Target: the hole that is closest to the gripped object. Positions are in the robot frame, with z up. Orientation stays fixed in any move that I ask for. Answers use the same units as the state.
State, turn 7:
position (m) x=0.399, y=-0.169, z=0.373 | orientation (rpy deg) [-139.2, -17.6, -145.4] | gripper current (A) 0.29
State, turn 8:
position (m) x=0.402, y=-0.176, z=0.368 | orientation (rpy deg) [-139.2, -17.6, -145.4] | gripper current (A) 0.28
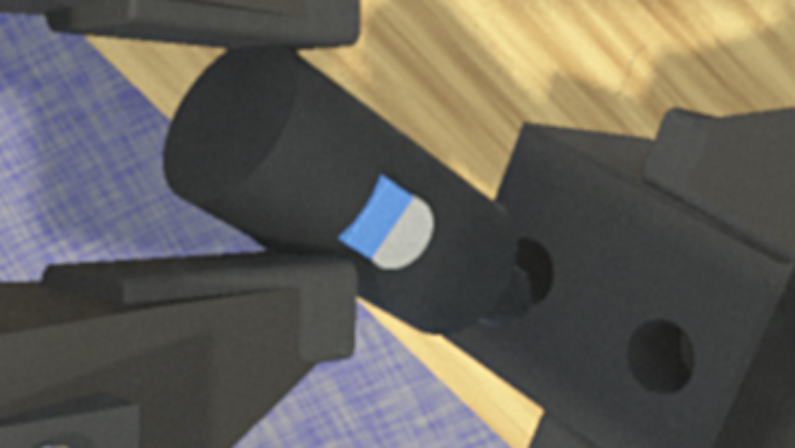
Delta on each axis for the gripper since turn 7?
x=0.003, y=-0.007, z=-0.005

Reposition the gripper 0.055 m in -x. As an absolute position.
x=0.347, y=-0.176, z=0.368
